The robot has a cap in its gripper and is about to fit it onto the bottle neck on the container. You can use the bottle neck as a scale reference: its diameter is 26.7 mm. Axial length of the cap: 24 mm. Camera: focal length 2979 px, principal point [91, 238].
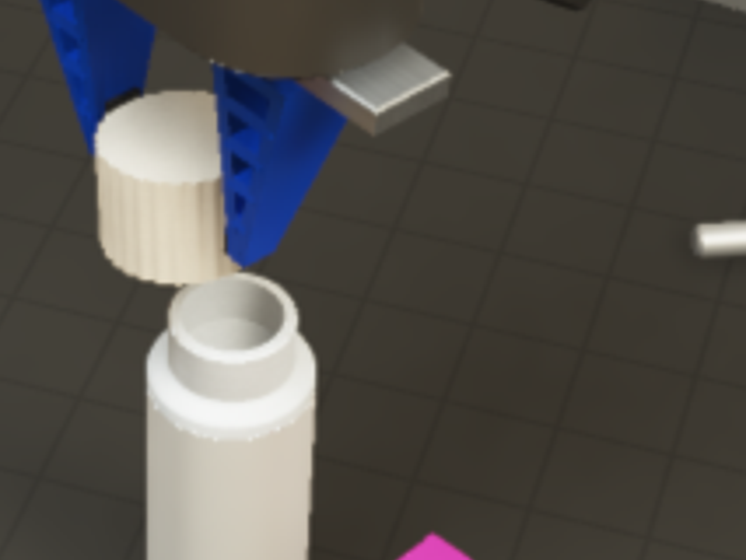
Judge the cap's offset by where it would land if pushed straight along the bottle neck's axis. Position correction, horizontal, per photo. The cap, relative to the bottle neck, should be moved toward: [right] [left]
Right
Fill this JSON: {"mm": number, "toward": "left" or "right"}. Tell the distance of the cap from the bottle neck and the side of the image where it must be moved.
{"mm": 10, "toward": "right"}
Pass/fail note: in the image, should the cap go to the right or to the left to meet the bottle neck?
To the right
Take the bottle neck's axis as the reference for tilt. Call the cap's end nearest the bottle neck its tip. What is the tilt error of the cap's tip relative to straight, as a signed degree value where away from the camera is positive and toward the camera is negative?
-6.9°
